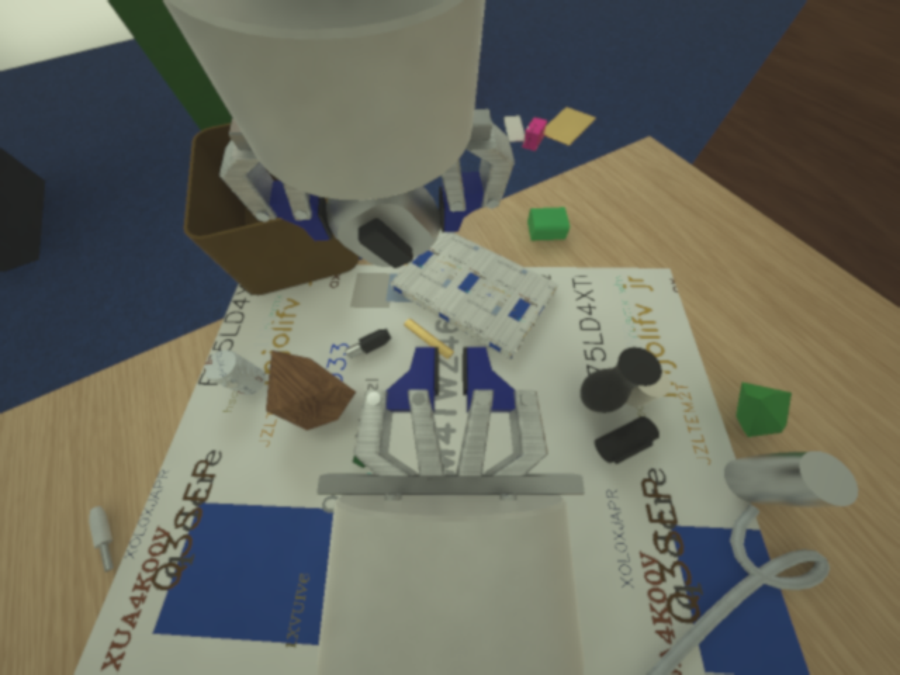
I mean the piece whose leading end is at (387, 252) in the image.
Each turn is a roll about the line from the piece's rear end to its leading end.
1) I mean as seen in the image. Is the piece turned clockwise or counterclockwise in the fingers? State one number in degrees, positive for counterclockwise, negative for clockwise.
+31.0
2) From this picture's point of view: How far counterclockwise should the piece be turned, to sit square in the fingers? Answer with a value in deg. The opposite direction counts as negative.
-31.0
